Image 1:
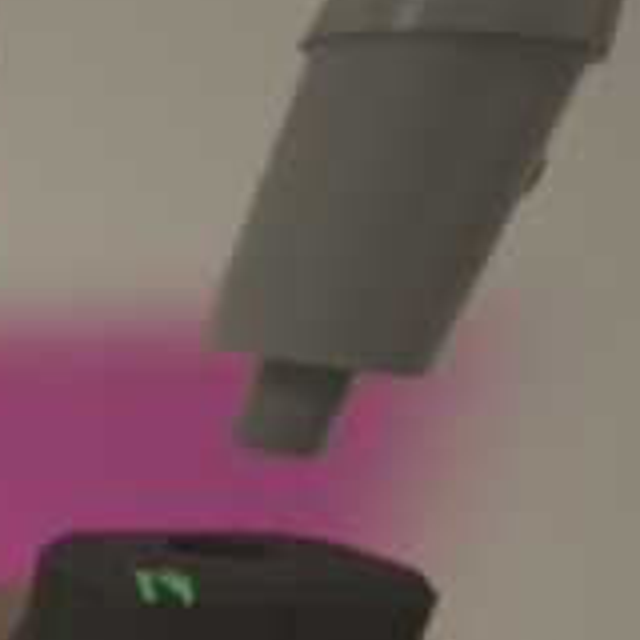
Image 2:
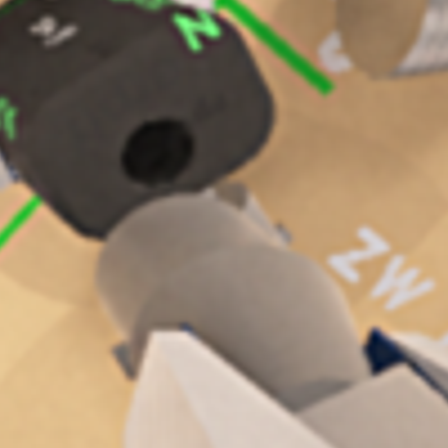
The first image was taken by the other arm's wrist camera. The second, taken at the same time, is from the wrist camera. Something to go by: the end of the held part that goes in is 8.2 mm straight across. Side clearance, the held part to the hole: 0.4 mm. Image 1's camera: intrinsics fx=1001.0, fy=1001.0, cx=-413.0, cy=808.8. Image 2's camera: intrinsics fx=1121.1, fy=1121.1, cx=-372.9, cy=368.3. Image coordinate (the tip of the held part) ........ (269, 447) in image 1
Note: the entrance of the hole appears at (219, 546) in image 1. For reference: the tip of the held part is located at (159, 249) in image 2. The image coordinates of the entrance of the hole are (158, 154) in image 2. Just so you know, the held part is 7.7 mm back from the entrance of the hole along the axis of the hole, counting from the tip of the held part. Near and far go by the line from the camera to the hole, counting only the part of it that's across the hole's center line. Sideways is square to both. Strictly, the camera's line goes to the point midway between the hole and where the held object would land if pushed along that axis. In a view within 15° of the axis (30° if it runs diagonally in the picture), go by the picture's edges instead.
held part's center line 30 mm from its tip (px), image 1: (441, 58)
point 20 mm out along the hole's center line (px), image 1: (290, 303)
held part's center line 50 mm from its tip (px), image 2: (312, 428)
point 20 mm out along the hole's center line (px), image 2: (228, 197)
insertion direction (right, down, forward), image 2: [0.04, -0.42, 0.91]
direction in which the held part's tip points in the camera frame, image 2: [0.16, -0.40, 0.90]
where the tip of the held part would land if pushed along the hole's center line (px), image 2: (137, 231)
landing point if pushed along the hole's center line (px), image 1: (245, 529)
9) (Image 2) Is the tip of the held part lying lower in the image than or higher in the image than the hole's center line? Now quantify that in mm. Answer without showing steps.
lower, 10.3 mm
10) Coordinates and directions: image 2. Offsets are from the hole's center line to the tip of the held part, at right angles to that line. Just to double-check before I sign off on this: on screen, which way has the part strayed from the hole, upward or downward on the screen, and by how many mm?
Downward, 10.3 mm
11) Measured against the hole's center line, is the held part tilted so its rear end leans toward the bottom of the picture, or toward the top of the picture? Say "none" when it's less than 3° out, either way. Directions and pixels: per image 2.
none
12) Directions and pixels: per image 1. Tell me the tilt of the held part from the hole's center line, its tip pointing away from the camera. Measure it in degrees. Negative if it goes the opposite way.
+1
